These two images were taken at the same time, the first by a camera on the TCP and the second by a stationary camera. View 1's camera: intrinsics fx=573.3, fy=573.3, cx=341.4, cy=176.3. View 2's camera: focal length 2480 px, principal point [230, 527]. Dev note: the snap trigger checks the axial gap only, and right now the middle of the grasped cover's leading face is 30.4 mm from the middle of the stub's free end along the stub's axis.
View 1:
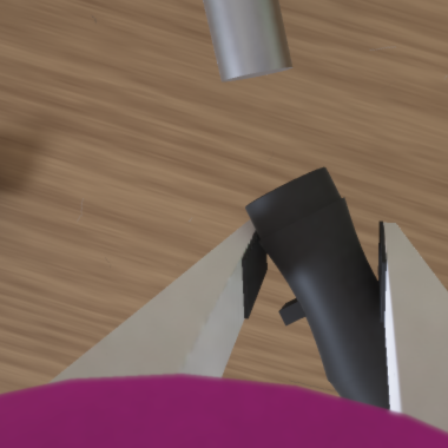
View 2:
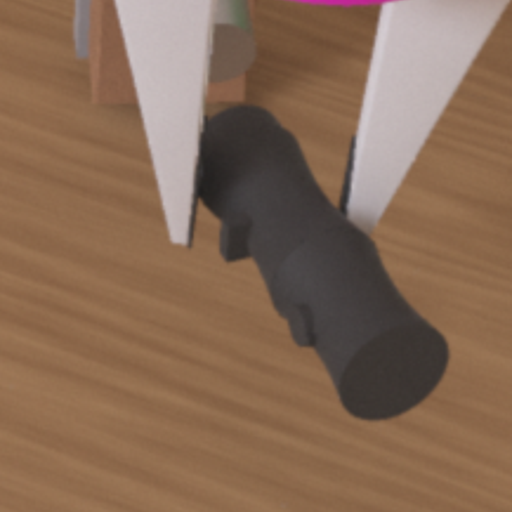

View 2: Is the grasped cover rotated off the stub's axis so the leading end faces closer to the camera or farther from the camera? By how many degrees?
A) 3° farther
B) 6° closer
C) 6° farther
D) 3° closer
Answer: C

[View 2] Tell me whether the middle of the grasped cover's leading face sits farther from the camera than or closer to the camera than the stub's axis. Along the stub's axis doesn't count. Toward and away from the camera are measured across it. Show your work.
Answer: View 2: leading end at [233, 149], stub at [217, 53]
View 1: leading end at [285, 187], stub at [257, 74]
Let g be the gap along the axis, d the offset away from view 2's camera, and s the offset to the right in view 2
s ≈ 0.3 mm
In view 2 it looks 21.9 mm out along the axis: 0.68 g + 0.73 d = 21.9
In view 1 it looks 30.4 mm out along the axis: 1.0 g + 0.05 d - 0.02 s = 30.4
Solving: g = 30.3 mm, d = 1.8 mm
Answer: farther

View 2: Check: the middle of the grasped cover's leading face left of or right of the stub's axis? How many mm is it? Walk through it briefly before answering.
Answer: Leading end at [233, 149], stub at [217, 53]
Gap along the axis ≈ 30.4 mm
Pushed straight on, it lands at [219, 58]
Its miss has a component of 1.3 px right
Scale that way ≈ 4.22 px/mm
Offset = 1.3 / 4.22 = 0.3 mm
Answer: 0.3 mm right

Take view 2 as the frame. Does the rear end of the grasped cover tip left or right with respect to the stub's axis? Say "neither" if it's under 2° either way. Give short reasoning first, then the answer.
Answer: Leading end at [233, 149]
50 mm back along its center line: [325, 276]
If it were straight, that would be at [259, 311]
The difference has a component of 70.5 px right
At about 4.6 px/mm, that's 70.5 / 4.6 = 15.3 mm
Its rear end leans asin(15.3 / 50) = 18° that way, so its leading end points left
Answer: right
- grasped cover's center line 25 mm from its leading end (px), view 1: [327, 270]
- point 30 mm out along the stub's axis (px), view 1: [282, 187]
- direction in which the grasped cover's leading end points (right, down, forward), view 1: [-0.45, -0.89, 0.04]
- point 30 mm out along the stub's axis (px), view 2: [231, 143]
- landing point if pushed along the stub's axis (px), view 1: [260, 74]

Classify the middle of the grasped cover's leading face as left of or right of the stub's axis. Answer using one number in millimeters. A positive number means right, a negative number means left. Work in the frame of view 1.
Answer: 0.9

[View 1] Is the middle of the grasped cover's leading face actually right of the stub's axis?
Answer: yes

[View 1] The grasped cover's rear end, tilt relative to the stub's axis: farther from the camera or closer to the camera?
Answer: closer

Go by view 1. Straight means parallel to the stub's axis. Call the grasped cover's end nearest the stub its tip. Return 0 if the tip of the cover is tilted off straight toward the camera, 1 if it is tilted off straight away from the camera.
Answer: 1
